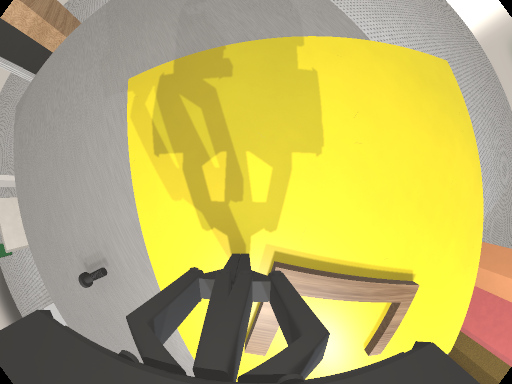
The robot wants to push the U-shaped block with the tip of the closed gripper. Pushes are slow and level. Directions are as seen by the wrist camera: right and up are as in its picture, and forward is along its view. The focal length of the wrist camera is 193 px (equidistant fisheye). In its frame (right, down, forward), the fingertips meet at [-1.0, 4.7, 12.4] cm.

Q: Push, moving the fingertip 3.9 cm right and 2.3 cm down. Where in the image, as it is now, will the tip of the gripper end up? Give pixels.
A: [296, 289]

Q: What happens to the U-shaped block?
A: It slides along with almost no turn.

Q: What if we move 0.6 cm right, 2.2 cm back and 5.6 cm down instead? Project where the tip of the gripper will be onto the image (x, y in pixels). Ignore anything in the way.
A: [249, 345]

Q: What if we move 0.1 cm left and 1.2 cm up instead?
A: [239, 244]

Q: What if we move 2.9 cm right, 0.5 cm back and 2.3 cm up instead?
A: [285, 229]

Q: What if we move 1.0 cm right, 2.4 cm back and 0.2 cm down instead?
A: [255, 279]
